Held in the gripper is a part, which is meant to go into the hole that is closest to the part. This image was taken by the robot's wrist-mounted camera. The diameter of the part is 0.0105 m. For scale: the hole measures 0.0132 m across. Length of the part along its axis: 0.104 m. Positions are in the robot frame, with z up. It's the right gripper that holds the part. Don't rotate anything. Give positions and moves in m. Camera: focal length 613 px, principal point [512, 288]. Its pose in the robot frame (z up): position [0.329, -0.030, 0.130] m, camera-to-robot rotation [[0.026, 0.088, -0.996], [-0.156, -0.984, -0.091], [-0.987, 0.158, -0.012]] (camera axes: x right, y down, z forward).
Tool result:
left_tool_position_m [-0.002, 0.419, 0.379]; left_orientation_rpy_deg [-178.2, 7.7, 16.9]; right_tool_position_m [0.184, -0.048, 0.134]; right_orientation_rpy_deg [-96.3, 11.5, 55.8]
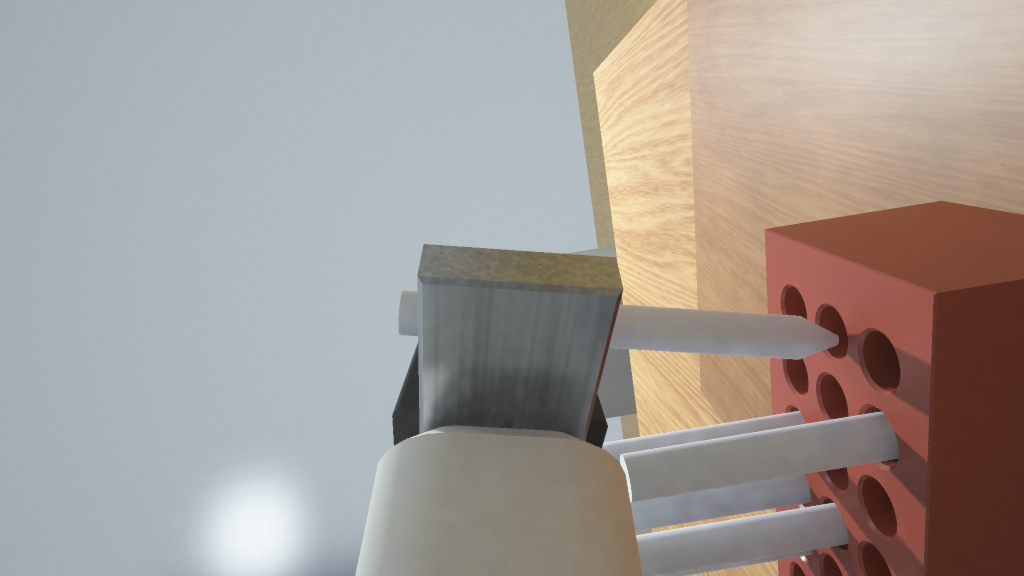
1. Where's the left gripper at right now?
[-0.002, 0.419, 0.379]
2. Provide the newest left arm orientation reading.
[-178.2, 7.7, 16.9]
